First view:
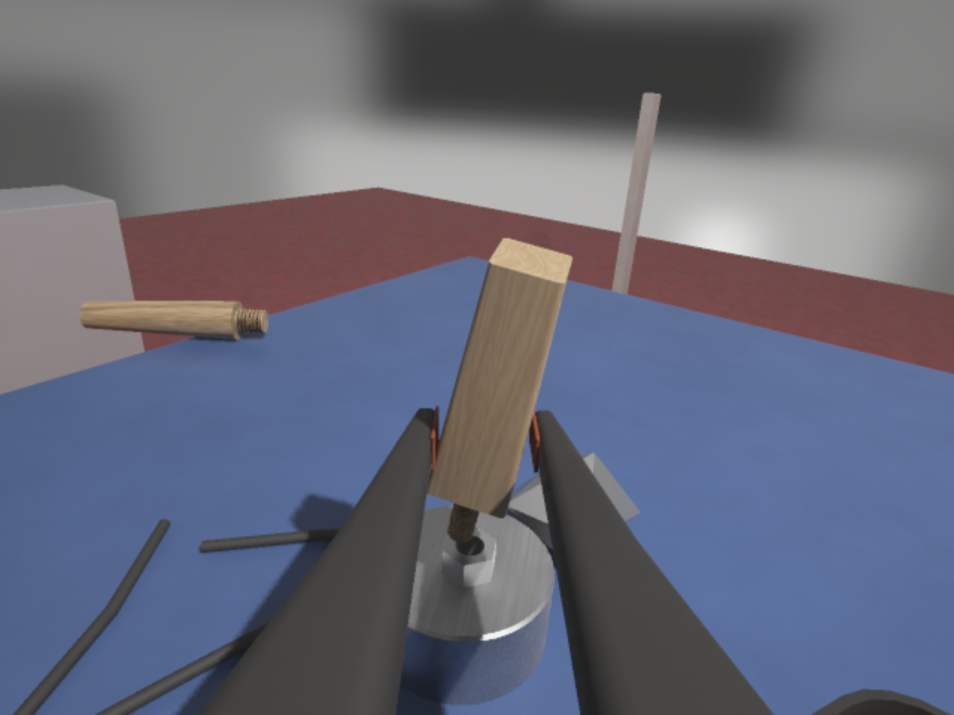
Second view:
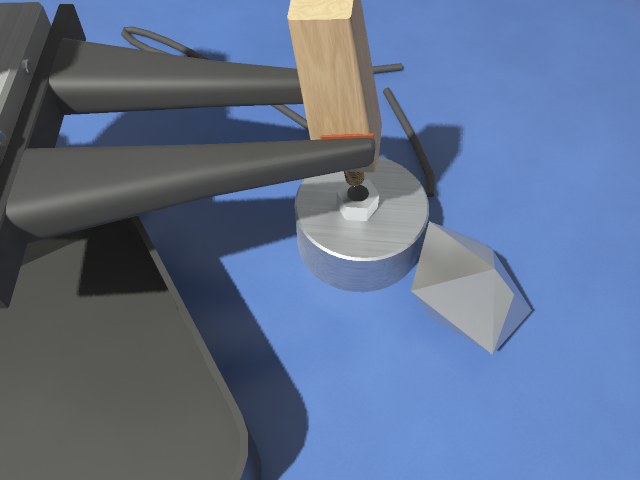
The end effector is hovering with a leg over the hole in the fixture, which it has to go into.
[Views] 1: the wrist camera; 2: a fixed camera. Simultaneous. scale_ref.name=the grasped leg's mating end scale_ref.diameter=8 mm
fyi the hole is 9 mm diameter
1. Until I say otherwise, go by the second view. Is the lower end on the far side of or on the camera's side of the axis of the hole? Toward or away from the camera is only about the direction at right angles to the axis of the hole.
far side
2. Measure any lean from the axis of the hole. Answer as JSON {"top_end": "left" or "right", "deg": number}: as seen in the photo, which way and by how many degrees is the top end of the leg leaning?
{"top_end": "left", "deg": 7}
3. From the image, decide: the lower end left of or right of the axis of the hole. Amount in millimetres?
left, 1.5 mm
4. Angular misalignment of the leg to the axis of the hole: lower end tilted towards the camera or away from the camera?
away
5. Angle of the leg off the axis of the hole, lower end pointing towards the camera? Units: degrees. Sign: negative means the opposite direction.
-9
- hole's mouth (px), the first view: (470, 545)
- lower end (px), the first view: (459, 532)
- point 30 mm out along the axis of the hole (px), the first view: (475, 463)
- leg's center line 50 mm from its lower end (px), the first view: (494, 403)
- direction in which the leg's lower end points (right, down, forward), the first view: [-0.19, 0.82, 0.54]
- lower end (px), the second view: (355, 178)
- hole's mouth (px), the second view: (357, 193)
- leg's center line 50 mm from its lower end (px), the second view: (340, 98)
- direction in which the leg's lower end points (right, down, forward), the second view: [0.15, 0.42, 0.89]
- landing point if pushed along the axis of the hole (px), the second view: (354, 187)
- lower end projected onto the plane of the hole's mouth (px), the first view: (459, 547)
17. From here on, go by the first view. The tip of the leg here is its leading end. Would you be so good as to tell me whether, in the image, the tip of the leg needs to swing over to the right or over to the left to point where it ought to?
It needs to swing 8° over to the right.
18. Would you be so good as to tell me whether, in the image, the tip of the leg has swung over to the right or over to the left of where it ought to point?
It has swung 8° over to the left.
